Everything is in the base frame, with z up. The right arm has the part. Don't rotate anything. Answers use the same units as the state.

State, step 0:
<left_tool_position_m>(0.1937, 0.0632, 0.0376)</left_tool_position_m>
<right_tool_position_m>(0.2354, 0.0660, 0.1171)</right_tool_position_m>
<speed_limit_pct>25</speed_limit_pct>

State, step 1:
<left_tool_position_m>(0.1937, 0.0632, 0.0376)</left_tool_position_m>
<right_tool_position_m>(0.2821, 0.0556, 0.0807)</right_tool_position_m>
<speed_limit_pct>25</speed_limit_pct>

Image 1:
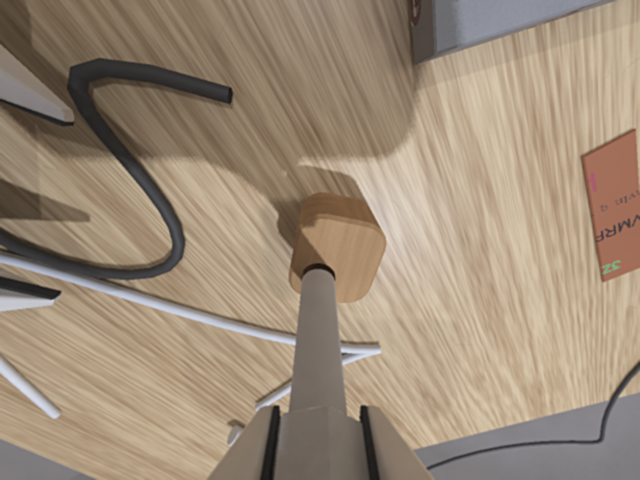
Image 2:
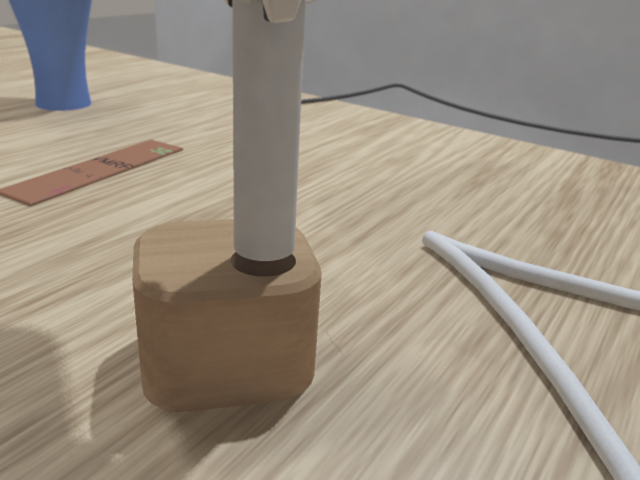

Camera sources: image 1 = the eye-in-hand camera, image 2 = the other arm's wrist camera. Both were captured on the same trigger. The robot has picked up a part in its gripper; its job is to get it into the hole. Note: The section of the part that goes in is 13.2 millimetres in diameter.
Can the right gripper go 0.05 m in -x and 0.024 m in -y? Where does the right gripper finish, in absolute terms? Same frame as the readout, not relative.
(0.2321, 0.0316, 0.0807)
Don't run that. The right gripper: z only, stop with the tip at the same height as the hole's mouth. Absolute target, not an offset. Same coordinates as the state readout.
(0.2821, 0.0556, 0.0773)
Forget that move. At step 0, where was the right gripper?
(0.2354, 0.0660, 0.1171)
